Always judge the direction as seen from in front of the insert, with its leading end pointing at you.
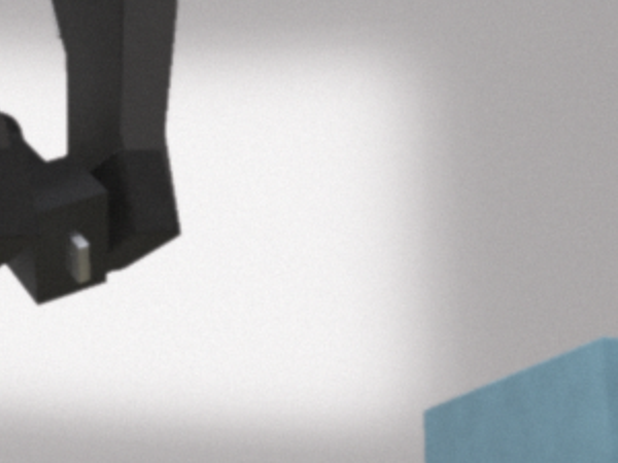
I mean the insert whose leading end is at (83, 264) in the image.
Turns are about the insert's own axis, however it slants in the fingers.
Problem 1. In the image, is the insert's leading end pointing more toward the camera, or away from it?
toward
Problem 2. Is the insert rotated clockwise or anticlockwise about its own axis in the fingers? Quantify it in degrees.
anticlockwise, 17°
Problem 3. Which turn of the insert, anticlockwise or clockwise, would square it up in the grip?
clockwise
